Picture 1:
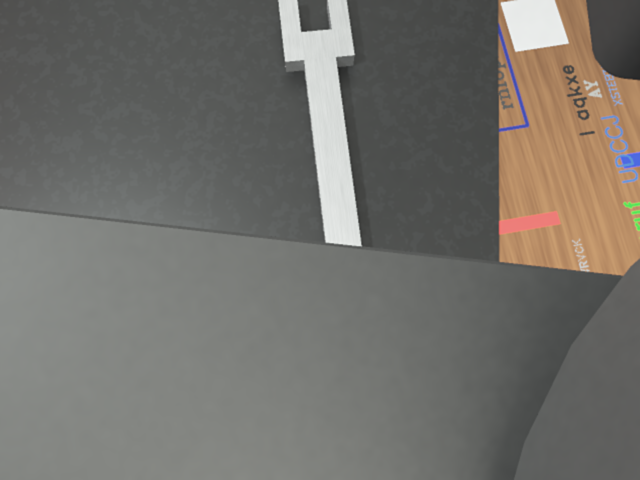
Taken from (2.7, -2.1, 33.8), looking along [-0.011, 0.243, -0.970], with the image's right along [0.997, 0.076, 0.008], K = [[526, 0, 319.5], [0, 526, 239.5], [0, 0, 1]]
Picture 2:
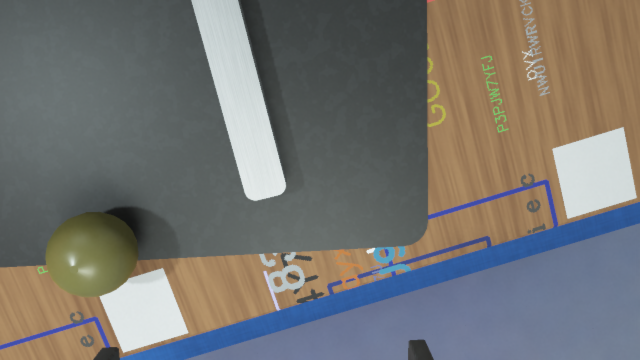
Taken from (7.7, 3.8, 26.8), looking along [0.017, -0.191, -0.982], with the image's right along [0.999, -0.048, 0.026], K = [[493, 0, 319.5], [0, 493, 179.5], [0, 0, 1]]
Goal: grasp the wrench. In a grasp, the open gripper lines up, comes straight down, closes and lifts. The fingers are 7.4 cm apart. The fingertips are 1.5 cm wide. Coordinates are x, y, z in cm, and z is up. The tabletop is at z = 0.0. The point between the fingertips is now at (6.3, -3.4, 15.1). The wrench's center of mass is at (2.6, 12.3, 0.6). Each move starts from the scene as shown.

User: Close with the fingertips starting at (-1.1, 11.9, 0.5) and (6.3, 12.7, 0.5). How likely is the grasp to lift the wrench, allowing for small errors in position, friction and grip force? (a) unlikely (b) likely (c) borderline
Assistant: b

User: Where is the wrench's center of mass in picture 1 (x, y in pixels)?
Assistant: (331, 154)

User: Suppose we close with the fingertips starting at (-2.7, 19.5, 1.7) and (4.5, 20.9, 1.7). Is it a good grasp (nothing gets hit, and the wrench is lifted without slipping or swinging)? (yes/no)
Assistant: no

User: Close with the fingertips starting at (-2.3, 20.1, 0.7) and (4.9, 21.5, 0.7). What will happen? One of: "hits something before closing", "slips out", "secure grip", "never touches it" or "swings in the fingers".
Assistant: swings in the fingers

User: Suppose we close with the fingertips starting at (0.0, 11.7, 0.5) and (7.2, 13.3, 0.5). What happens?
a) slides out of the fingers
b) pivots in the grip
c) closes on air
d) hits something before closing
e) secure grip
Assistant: e

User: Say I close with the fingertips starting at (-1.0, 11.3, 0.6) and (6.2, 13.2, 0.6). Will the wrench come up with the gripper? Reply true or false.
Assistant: true

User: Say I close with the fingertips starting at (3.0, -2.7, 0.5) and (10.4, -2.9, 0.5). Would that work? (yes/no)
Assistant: no

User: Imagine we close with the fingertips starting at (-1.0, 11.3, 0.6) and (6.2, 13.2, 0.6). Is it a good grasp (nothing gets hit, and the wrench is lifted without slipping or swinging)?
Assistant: Yes

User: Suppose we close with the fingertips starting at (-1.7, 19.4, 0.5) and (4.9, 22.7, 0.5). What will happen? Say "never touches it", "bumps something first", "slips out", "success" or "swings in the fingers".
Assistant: swings in the fingers
